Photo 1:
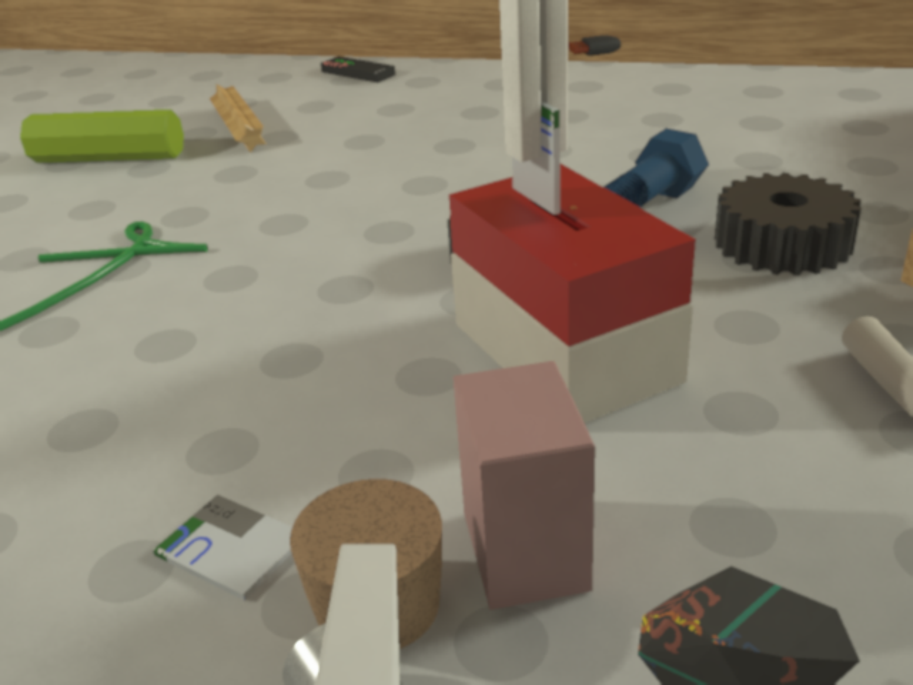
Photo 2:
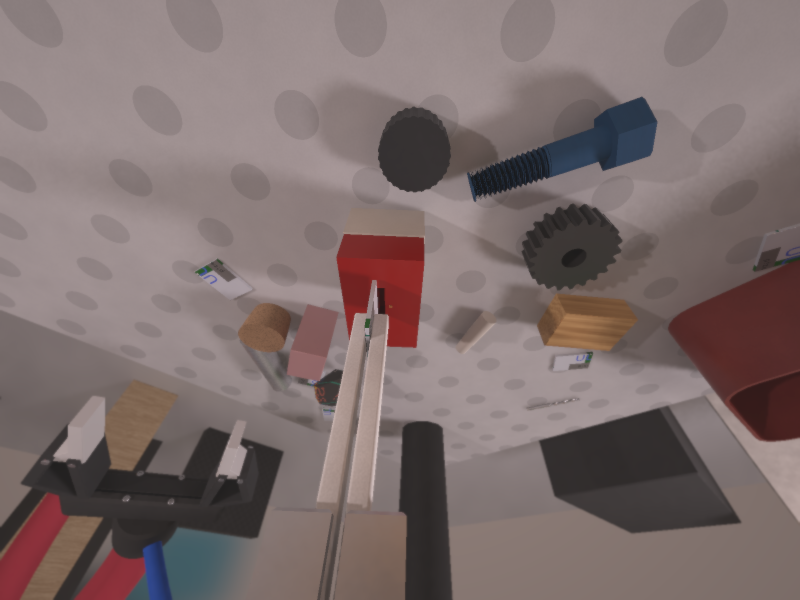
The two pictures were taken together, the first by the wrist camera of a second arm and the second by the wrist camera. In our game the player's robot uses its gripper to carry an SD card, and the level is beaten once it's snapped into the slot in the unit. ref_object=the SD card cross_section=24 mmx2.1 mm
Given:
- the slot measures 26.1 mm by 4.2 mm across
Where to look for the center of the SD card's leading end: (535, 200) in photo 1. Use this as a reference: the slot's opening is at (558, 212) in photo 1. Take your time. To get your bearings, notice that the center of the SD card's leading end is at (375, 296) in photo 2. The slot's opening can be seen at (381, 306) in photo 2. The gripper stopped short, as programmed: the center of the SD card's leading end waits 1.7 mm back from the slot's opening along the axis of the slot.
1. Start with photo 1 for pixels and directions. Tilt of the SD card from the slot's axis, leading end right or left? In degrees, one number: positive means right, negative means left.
0
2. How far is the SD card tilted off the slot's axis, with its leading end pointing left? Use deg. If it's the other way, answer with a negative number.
0
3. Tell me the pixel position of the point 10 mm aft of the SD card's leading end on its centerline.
(535, 170)
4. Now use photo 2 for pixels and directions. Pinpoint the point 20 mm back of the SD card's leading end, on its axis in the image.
(371, 325)
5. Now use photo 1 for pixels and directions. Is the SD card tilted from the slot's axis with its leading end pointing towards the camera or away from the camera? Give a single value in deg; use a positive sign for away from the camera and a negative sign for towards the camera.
0
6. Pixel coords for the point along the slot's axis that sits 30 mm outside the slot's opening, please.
(558, 117)
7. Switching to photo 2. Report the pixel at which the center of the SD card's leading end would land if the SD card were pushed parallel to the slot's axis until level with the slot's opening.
(375, 294)
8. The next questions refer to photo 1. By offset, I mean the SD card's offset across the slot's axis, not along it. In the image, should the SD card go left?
No
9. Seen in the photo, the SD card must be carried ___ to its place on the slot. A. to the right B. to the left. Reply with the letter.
A
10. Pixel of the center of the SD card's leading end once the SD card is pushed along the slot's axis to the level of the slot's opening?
(536, 205)
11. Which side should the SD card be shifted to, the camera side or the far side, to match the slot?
The camera side, 5.8 mm.
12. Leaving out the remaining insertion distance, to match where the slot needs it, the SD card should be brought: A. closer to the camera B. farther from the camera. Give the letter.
A
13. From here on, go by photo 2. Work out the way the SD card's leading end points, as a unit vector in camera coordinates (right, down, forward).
[0.03, -0.69, 0.72]
